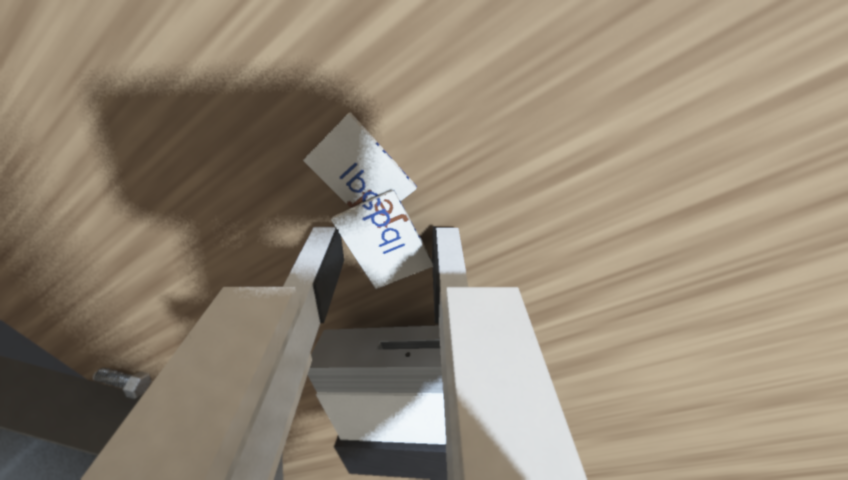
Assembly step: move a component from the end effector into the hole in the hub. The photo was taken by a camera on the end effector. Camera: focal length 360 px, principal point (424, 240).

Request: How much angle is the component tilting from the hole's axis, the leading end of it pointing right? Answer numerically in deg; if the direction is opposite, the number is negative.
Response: 13
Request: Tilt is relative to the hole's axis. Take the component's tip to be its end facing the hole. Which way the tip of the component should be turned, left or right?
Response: It should be turned to the left.
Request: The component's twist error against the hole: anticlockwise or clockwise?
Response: The twist error is anticlockwise.
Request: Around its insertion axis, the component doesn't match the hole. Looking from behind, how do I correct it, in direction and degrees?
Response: Clockwise by 10°
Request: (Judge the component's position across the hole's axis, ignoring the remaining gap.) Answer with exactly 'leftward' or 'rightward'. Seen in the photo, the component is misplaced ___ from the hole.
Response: rightward
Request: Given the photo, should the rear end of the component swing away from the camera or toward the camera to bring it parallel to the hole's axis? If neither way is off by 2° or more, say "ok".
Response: Toward
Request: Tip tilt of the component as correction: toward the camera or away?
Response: As correction, the tip should be tilted 5° away from the camera.
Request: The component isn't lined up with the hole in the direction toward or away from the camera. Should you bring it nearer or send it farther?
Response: Nearer
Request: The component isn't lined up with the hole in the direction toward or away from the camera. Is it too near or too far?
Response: Too far
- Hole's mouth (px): (410, 344)
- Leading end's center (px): (404, 276)
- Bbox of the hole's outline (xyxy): [377, 339, 444, 349]
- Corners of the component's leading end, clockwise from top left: (376, 285), (433, 263), (433, 266), (376, 289)
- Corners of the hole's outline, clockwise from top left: (379, 341), (444, 339), (443, 347), (377, 349)
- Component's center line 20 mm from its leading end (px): (379, 233)
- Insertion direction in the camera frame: [0.20, 0.85, 0.49]
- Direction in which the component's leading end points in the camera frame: [0.42, 0.80, 0.43]
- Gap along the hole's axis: 22.6 mm
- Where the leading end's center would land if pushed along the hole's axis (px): (417, 320)
